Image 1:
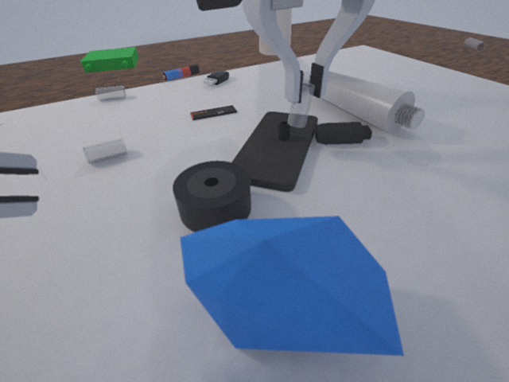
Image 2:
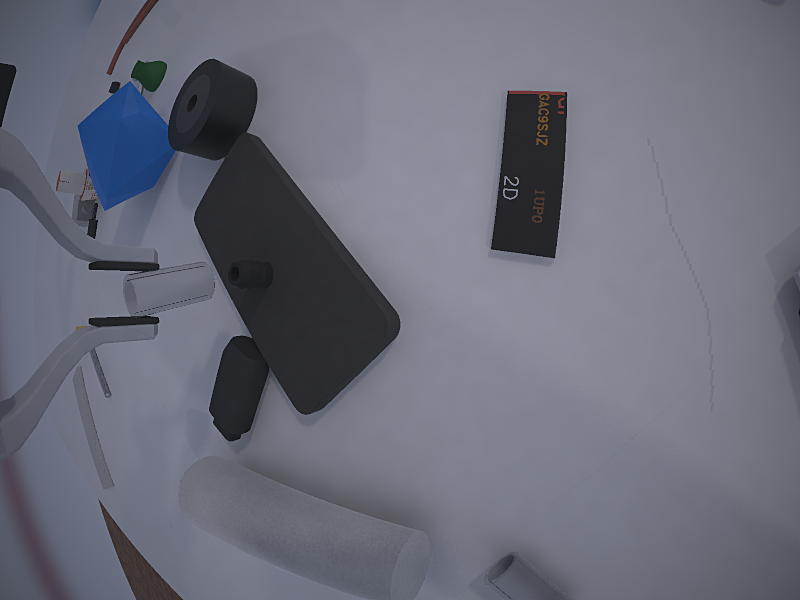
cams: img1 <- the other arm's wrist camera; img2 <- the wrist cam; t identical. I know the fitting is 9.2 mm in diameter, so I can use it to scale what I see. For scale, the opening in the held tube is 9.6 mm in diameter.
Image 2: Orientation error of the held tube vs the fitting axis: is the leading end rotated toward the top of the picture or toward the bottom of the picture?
Up

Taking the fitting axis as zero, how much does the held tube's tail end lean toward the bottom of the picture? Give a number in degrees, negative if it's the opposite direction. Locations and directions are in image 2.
11

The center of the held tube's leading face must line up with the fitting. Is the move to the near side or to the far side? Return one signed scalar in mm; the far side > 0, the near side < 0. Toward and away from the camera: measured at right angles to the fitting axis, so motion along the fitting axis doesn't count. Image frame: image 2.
-11.9

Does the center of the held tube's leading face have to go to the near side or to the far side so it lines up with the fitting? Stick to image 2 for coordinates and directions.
Near side

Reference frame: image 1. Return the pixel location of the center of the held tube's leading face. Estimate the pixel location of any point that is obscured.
[296, 124]

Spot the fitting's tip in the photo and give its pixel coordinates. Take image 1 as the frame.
[284, 123]

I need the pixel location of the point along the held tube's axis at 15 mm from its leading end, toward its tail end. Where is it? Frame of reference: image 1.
[301, 102]

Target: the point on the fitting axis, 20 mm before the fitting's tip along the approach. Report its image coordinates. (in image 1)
[285, 96]

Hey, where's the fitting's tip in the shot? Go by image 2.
[234, 273]

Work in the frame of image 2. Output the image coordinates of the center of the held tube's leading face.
[204, 280]

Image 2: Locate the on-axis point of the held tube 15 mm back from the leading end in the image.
[164, 289]

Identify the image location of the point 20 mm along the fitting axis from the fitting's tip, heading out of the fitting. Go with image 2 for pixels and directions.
[178, 271]

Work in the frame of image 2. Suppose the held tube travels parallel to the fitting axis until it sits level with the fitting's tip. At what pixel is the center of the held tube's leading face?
[213, 280]

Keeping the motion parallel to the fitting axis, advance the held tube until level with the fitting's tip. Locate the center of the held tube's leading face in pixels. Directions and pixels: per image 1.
[296, 129]
